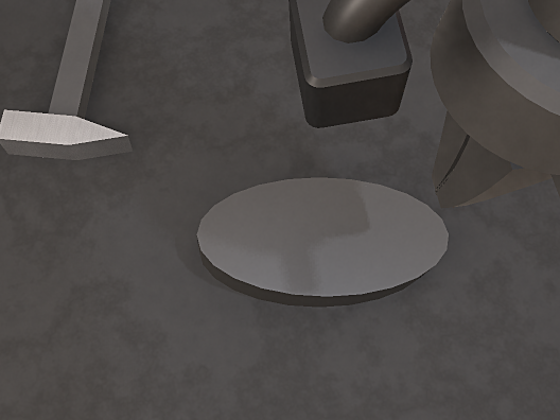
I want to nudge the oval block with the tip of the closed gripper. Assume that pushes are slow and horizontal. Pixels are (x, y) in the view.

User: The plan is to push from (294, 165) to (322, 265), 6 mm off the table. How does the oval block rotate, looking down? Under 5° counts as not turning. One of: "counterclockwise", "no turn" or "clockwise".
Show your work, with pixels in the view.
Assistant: In the view, it goes mostly down.
The center of mass is at (319, 242). Projected to the push's height, it's at (317, 246).
The push's line passes through the center of mass.
Pushing down, through the center of mass, slides it with almost no turn.
Answer: no turn
